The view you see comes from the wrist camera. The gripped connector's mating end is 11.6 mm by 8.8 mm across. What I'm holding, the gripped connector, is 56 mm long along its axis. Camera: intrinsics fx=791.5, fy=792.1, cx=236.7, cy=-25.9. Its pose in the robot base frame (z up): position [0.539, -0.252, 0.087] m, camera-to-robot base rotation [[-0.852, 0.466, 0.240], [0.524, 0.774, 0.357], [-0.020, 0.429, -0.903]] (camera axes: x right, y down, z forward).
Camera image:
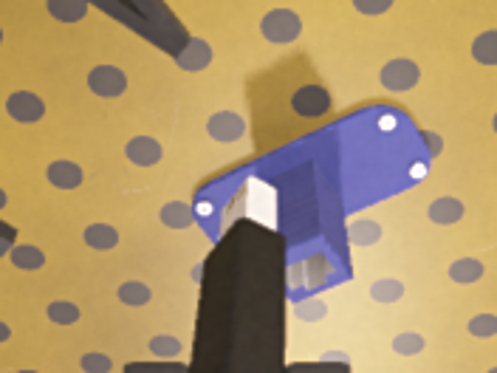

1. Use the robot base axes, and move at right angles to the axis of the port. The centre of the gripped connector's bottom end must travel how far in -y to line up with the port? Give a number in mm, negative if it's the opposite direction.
-30.5
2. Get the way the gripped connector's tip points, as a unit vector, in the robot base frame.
[-0.05, 0.01, -1.00]
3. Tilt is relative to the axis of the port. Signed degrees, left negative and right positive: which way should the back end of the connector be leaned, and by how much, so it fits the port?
+3°
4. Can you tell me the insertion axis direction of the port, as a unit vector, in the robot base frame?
[0.00, 0.00, -1.00]
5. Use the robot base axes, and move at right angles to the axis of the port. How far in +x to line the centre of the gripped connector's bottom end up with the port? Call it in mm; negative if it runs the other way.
2.2
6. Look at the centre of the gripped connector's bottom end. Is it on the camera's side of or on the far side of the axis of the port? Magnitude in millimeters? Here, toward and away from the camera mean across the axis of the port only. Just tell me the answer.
27.8 mm to the camera's side
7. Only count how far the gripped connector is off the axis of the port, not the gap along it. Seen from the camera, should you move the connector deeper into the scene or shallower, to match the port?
Deeper
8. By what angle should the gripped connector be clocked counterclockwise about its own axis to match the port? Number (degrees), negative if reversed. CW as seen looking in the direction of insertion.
-28
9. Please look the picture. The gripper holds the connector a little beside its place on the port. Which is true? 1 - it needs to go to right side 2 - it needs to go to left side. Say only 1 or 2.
1
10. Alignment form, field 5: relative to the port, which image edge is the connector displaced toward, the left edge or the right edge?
Left edge
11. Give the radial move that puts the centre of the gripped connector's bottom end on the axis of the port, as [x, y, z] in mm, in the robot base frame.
[2.2, 30.5, 0.0]
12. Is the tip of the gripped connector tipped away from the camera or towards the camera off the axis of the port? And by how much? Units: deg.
1 degree towards
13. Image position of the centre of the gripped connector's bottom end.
(248, 198)
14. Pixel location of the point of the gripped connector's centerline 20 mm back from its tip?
(243, 268)
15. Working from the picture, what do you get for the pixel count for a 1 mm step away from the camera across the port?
3.1
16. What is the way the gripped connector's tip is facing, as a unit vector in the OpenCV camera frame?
[0.06, -0.44, 0.89]
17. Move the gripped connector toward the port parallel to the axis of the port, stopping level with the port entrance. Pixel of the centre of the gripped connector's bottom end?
(248, 181)
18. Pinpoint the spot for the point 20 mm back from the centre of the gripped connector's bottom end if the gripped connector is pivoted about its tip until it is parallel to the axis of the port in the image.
(247, 267)
